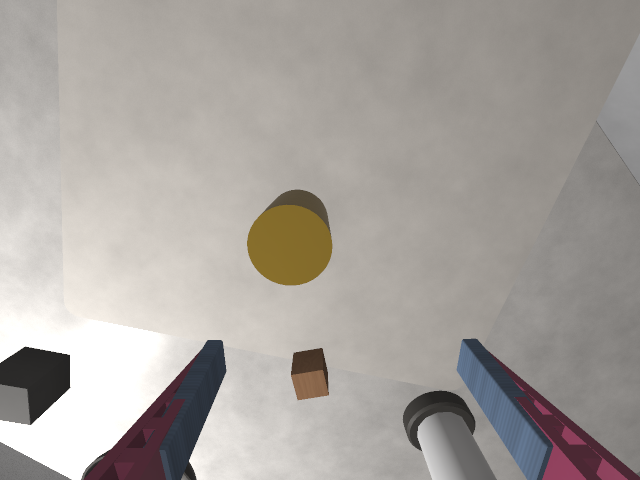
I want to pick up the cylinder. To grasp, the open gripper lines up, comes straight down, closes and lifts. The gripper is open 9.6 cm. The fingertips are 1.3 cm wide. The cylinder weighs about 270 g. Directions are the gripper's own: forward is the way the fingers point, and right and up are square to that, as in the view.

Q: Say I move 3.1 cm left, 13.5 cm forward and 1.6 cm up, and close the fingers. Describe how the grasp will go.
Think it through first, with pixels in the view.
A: Open fingertips: (237, 231) and (349, 231)
Their height above the table: 5.9 cm
Way in: clear.
The fingers overlap it by 3.3 cm from their tips.
Width at the pads: 6.3 cm
Once gripped, the pads press on it head-on.
Weight: about 270 g
Center of mass: (294, 231), 0.3 cm horizontally from the middle of where it's gripped
The pads can hold that.
Answer: It's held firmly, and lifts cleanly.

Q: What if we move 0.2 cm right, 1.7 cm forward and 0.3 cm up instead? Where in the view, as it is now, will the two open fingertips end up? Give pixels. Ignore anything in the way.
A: (240, 325) and (446, 324)

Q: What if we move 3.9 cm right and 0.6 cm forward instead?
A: (320, 346) and (541, 344)
